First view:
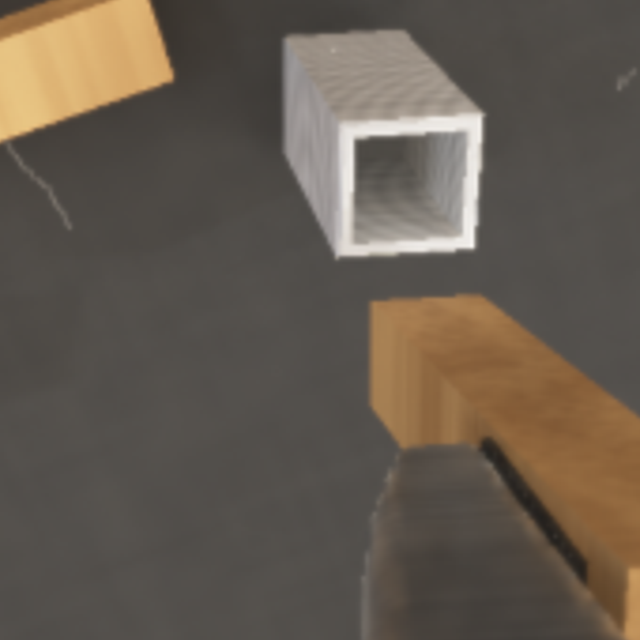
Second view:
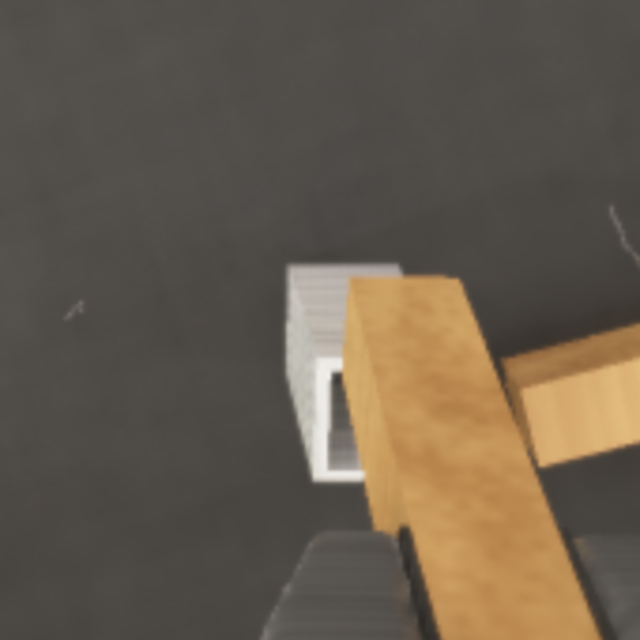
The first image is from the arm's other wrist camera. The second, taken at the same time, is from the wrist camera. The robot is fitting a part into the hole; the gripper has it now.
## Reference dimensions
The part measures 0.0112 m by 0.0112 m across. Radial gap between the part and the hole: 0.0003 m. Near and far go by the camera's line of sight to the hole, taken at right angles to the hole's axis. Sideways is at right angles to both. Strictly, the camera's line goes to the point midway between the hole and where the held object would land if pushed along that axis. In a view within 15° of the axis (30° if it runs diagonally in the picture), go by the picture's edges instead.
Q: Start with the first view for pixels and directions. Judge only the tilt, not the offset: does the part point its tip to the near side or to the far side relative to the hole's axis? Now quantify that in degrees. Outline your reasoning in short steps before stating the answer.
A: If it were straight, the part would be seen about 29° from end-on
It's seen about 21° from end-on
Its tail end leans 29 - 21 = 8° to the near side, so its tip points to the far side
Answer: 8° to the far side
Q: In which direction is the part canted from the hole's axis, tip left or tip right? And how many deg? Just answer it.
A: 6° left
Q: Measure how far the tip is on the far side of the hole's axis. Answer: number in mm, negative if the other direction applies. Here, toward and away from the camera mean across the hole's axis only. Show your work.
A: The first view: tip at (425, 351), hole at (409, 188)
The second view: tip at (399, 325), hole at (381, 420)
Let g be the gap along the axis, d the offset away from the first view's camera, and s the offset to the right in the first view
s ≈ -7.3 mm
In the first view it looks 14.8 mm out along the axis: 0.4 g + 0.92 d + 0.05 s = 14.8
In the second view it looks -8.5 mm out along the axis: 0.4 g - 0.91 d + 0.14 s = -8.5
Solving: g = 9.5 mm, d = 12.4 mm
Answer: 12.4
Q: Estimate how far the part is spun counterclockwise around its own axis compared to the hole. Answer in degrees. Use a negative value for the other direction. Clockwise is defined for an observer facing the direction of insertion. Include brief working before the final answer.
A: Across its tip, its midline runs from (371, 354) to (479, 348)
Matched to the hole, that would run from (371, 354) to (479, 347)
So it's rolled about 1° clockwise
Answer: -1
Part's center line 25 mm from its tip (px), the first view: (495, 423)
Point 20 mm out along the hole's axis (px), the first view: (458, 258)
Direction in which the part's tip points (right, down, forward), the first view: [-0.03, -0.29, 0.96]
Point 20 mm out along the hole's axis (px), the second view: (410, 496)
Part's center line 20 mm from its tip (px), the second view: (430, 430)
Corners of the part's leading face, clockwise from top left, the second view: (348, 275), (458, 277), (448, 373), (341, 371)
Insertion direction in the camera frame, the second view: [0.00, -0.23, 0.97]
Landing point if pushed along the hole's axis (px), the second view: (385, 297)
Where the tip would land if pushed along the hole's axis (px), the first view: (404, 314)
